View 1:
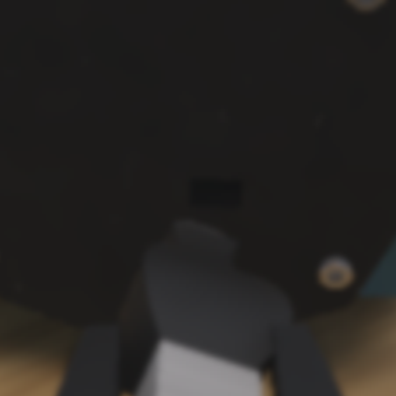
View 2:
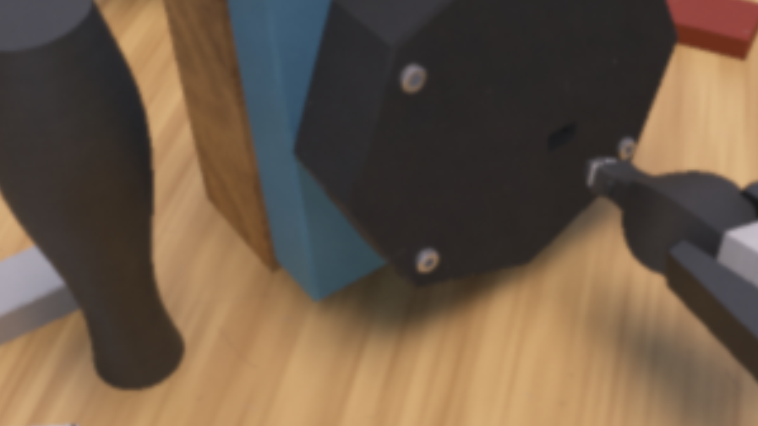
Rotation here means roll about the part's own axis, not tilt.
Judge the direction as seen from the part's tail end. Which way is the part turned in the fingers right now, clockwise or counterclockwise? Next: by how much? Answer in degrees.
Clockwise, 21°
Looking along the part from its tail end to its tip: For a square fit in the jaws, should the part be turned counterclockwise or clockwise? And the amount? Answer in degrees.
Counterclockwise, 21°
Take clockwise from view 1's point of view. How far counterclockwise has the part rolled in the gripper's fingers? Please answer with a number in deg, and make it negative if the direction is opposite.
-21
